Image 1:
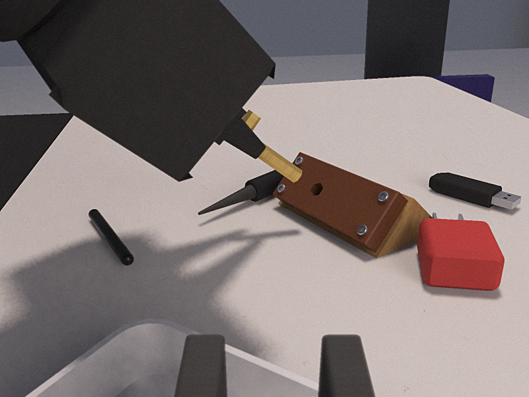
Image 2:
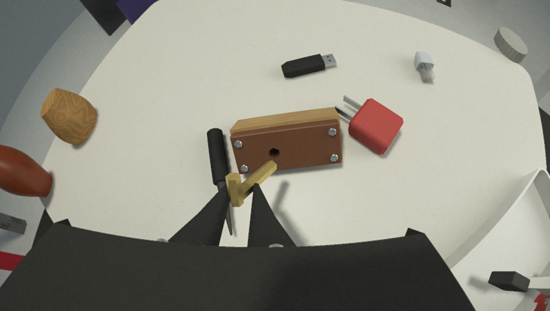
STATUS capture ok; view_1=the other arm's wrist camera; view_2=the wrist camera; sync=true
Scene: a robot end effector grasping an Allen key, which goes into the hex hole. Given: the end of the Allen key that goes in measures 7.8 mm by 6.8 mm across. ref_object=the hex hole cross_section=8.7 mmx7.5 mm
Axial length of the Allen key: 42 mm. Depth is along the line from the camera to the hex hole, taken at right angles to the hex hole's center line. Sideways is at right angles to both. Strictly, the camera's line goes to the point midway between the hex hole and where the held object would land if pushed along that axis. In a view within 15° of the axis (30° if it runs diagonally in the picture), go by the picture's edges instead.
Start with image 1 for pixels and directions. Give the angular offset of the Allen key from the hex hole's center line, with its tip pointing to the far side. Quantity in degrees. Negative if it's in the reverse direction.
-25
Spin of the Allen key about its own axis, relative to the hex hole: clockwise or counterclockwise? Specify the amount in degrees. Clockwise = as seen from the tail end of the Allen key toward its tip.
clockwise, 10 deg
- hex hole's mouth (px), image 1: [316, 189]
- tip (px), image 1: [298, 177]
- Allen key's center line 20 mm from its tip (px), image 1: [268, 155]
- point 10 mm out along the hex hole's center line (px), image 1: [306, 181]
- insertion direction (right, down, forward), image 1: [0.61, 0.44, 0.66]
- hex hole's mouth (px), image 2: [274, 153]
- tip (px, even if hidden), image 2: [272, 165]
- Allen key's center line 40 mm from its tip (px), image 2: [233, 199]
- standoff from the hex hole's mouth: 16.3 mm
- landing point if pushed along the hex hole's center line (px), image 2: [274, 154]
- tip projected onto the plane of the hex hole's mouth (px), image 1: [315, 191]
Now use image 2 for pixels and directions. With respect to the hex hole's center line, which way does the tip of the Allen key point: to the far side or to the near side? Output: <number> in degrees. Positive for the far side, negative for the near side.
-9
